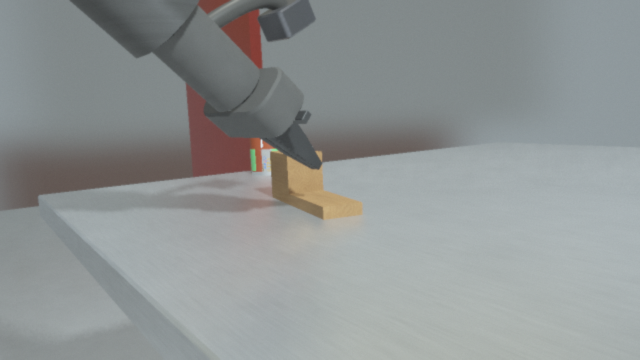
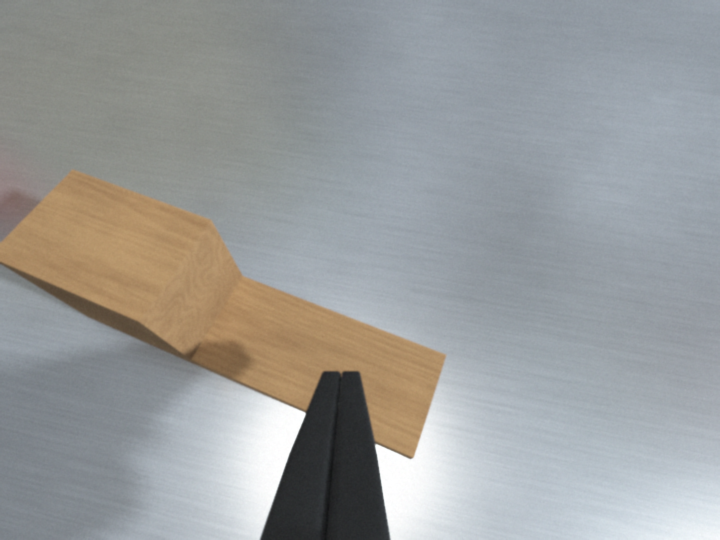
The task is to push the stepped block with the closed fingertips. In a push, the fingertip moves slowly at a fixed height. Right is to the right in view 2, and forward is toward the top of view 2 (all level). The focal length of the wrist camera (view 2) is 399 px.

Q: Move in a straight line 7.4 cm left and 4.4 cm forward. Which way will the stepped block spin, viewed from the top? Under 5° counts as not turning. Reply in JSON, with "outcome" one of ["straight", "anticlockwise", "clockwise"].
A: {"outcome": "straight"}
